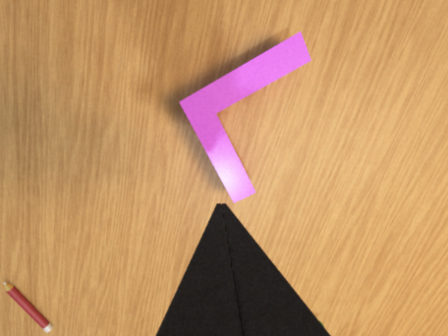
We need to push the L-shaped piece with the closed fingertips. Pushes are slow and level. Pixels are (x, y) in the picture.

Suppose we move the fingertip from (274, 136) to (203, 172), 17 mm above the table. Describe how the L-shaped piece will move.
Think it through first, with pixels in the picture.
In the picture, it goes mostly left.
The center of mass is at (233, 117).
The push's line passes below the center of mass.
Pushing left, below the center of mass, turns it clockwise.
Answer: It slides, and turns clockwise by about 30° (seen from above).
